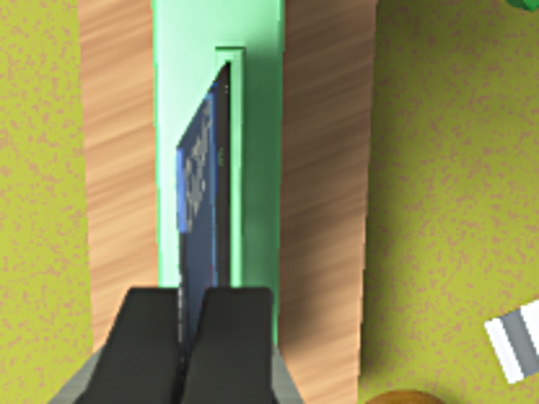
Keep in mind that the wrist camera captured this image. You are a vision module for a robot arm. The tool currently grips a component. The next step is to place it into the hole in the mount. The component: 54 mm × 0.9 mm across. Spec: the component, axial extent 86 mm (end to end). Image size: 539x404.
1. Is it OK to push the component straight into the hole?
Yes. It's lined up and straight, so slide it straight in.
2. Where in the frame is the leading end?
(227, 221)
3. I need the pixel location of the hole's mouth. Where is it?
(228, 213)
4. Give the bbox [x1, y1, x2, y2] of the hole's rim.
[225, 66, 232, 347]
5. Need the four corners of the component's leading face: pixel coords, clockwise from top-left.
(222, 72), (228, 72), (232, 356), (227, 356)
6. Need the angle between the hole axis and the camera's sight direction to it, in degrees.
14°
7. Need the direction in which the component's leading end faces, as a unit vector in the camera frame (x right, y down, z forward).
[0.01, -0.35, 0.94]
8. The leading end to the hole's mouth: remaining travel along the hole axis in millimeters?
Unclear from nearly end-on: probably 0 to 17 mm. A look from the side would help.
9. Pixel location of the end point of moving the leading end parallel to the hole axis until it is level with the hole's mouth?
(229, 213)
